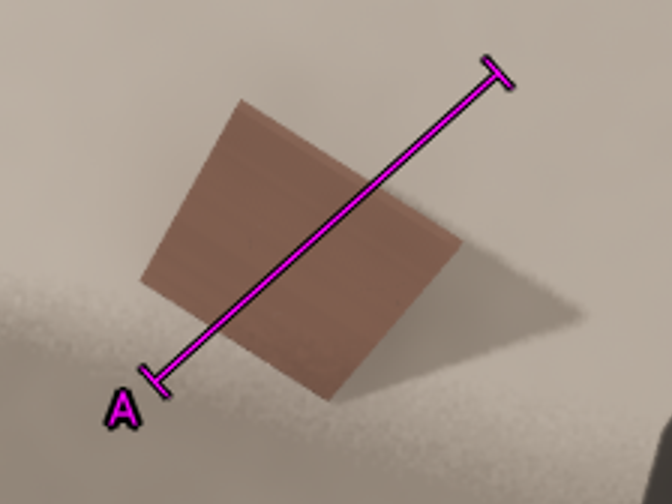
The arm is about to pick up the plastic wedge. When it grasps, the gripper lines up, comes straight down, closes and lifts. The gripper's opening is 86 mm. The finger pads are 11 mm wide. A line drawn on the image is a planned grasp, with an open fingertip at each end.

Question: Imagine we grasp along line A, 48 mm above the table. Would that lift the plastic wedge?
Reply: No
